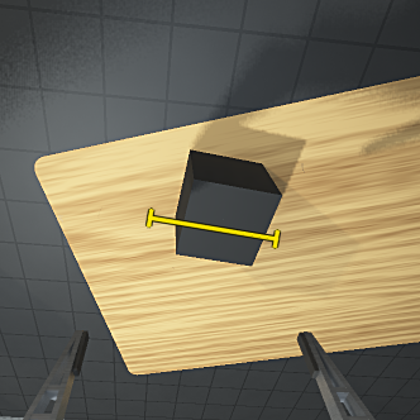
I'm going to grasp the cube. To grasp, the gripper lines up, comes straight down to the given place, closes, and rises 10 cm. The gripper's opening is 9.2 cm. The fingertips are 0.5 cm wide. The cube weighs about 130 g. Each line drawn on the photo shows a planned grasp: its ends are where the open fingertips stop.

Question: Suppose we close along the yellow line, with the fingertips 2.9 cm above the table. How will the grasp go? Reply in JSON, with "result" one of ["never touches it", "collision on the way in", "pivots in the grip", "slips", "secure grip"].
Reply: {"result": "secure grip"}
